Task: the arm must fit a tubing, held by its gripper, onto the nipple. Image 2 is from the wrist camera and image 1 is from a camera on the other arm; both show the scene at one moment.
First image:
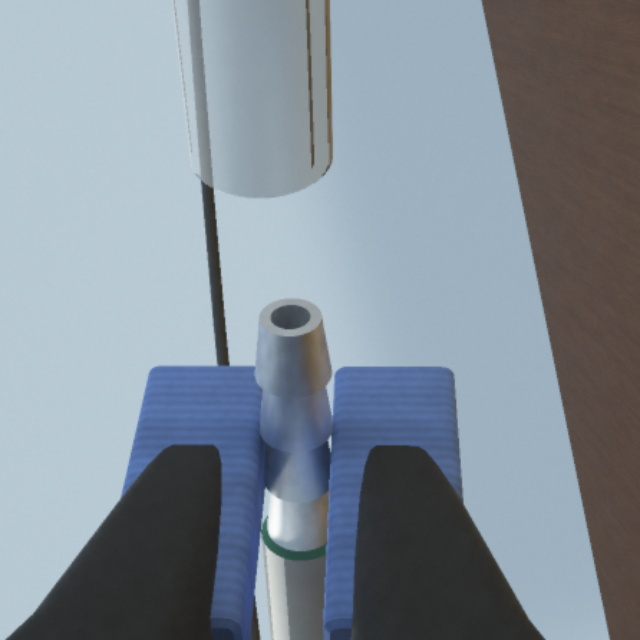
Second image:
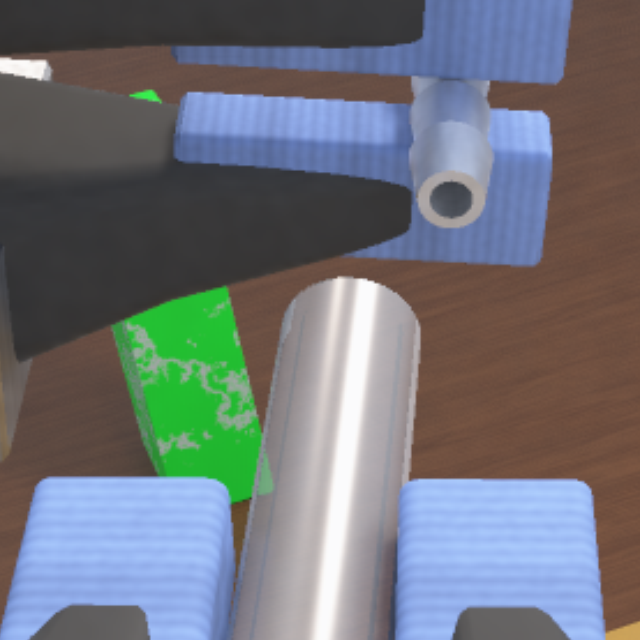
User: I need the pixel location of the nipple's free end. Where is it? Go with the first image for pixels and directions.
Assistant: [290, 316]
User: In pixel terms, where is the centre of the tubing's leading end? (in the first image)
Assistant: [262, 160]
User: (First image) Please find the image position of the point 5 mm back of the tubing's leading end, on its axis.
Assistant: [257, 90]
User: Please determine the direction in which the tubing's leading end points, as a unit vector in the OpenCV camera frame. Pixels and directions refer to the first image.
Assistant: [0.00, 0.71, 0.70]
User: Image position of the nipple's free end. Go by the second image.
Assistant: [451, 199]
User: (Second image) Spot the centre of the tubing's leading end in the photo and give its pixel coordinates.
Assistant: [351, 332]
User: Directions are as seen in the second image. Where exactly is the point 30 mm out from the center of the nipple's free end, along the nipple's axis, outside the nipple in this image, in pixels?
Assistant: [453, 467]
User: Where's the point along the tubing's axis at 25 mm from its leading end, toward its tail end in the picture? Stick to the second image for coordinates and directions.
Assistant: [316, 599]
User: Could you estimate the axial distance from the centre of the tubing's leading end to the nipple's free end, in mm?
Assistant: 17.6 mm
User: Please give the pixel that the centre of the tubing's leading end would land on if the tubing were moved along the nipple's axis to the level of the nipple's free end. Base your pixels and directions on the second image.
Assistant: [359, 186]
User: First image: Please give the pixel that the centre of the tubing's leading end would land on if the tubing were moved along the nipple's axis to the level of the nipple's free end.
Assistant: [276, 371]
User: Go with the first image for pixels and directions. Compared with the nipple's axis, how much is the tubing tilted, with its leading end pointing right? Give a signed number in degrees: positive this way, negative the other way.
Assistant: 0
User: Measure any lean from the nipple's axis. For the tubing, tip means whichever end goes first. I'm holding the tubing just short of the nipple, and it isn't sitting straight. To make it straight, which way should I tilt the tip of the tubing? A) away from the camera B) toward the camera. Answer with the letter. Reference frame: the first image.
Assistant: B
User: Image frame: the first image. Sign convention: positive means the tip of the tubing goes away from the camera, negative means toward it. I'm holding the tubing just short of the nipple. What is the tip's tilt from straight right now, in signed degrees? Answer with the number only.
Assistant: 3
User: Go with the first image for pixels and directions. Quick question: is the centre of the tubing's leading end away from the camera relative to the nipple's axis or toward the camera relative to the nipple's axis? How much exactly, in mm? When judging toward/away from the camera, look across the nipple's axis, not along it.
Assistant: toward, 6.5 mm
